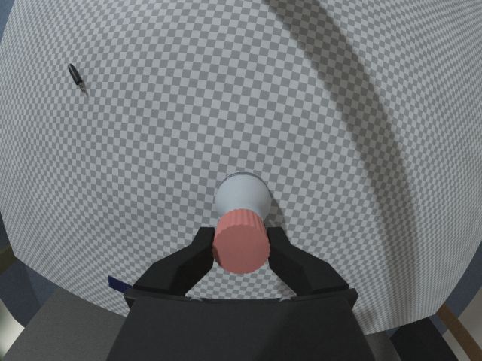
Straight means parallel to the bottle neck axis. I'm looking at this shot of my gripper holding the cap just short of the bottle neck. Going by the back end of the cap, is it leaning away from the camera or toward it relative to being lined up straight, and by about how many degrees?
Toward the camera, 6°
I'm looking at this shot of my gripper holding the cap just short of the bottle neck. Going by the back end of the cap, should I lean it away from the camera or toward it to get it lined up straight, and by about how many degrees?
Away from the camera, 6°
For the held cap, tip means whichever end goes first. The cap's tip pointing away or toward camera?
away
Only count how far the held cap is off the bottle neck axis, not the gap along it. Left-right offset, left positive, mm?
2 mm
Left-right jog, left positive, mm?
-2 mm
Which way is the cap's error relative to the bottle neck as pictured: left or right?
Left
